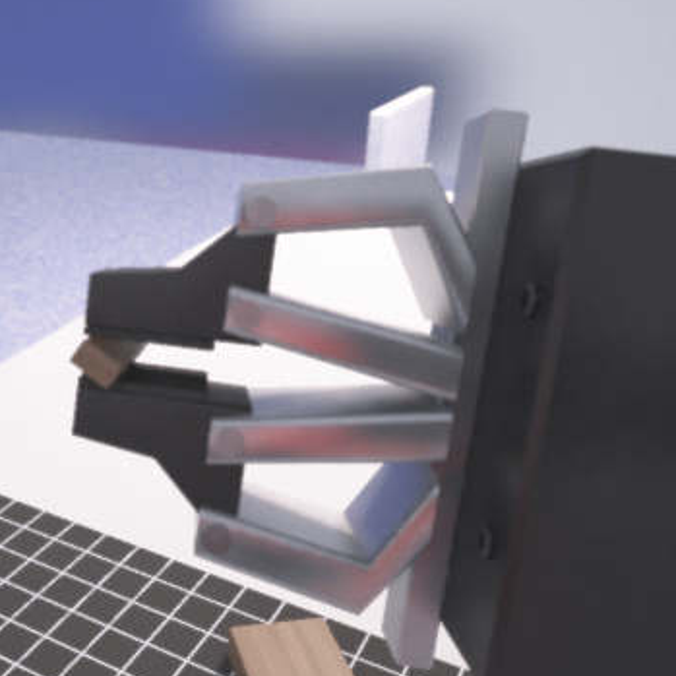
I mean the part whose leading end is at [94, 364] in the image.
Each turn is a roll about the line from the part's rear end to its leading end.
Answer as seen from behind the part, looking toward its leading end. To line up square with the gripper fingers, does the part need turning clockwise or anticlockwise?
Clockwise
